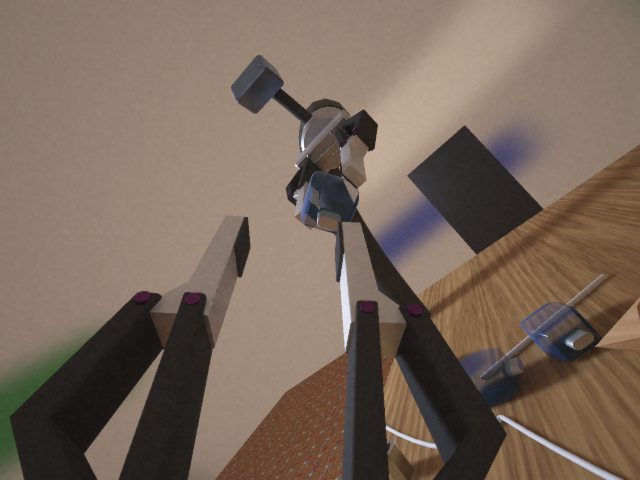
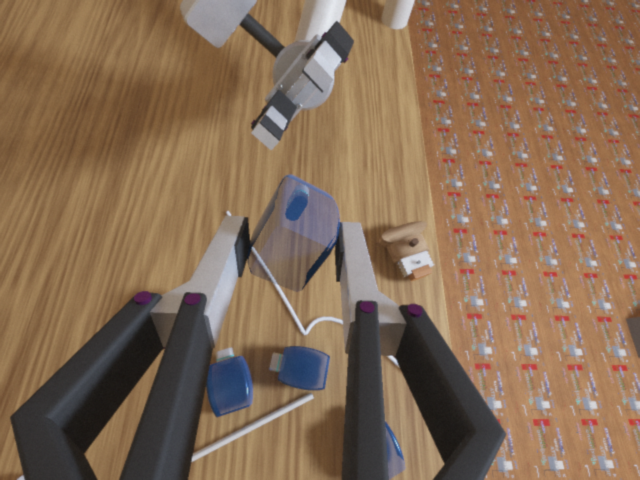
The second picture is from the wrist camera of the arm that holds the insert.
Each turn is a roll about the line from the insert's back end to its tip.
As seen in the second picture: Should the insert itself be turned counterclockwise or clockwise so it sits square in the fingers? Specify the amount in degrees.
26° counterclockwise

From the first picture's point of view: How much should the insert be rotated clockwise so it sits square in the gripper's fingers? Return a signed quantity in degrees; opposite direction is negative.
26
